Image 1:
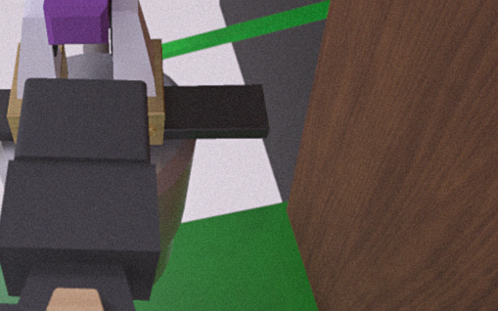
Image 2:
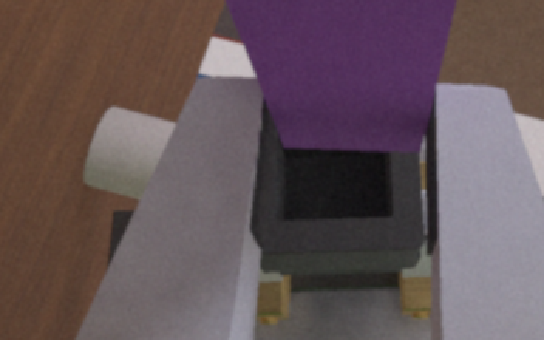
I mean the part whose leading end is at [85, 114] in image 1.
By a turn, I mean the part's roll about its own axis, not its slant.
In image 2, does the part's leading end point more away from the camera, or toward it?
toward
